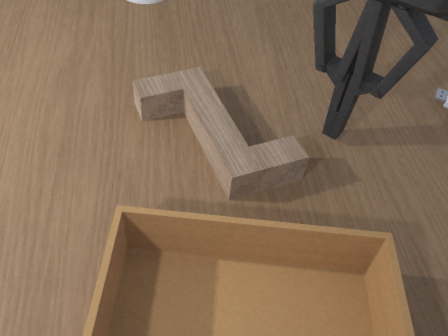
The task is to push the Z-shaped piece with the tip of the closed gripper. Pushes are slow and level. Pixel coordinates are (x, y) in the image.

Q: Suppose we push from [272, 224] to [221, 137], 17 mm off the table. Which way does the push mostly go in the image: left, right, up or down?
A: up

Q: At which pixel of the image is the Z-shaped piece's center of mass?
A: [213, 127]

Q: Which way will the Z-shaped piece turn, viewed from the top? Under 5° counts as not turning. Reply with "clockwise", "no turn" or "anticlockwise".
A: no turn
